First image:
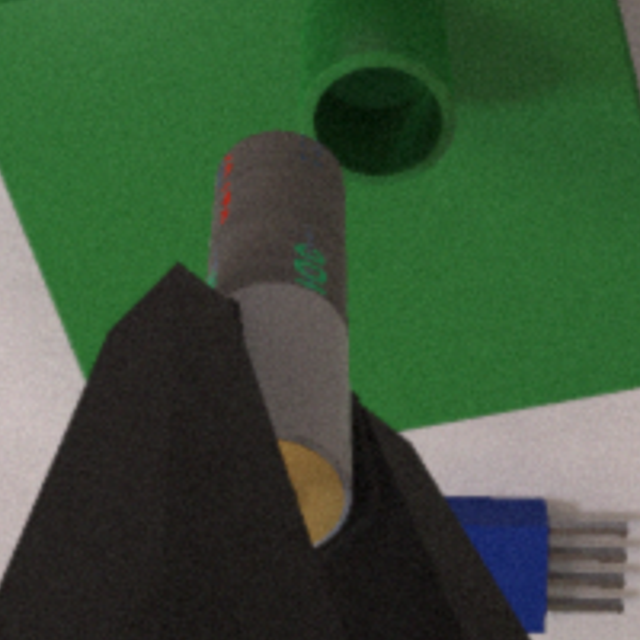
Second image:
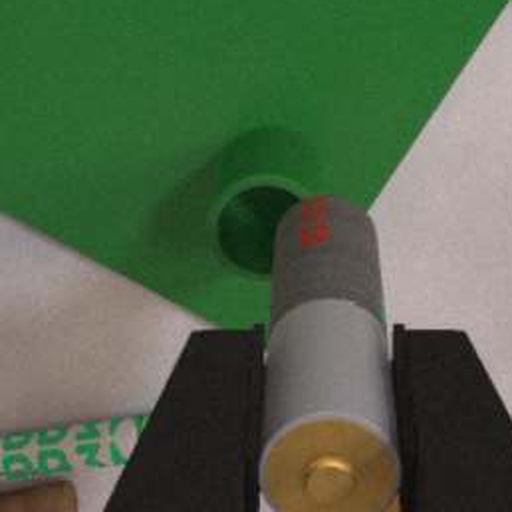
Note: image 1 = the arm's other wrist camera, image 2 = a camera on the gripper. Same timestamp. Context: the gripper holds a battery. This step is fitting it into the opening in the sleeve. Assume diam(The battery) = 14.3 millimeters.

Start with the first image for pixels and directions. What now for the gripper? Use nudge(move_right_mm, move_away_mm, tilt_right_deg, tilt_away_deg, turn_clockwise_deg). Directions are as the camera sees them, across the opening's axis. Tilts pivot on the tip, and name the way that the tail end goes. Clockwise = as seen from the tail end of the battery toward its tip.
nudge(11.1, 1.7, 0, 0, 0)
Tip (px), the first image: [280, 183]
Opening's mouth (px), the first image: [377, 122]
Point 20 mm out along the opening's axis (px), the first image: [382, 218]
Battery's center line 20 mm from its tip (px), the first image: [276, 291]
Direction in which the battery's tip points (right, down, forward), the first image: [0.11, -0.44, 0.89]
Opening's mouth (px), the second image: [265, 230]
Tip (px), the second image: [326, 240]
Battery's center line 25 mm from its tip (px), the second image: [327, 337]
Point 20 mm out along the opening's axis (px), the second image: [259, 296]
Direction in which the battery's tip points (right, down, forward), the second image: [0.00, -0.28, 0.96]
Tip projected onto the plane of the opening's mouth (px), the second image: [325, 192]
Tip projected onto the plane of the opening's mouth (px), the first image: [282, 109]
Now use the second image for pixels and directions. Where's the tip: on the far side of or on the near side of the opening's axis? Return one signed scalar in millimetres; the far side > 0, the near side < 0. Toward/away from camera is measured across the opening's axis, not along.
-7
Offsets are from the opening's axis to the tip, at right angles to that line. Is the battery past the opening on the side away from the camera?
No
